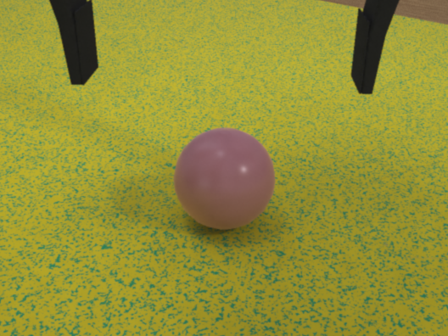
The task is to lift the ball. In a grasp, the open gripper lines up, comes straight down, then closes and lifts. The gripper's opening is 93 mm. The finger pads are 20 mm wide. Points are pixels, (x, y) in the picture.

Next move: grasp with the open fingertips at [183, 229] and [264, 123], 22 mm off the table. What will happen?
It's held firmly, and lifts cleanly.
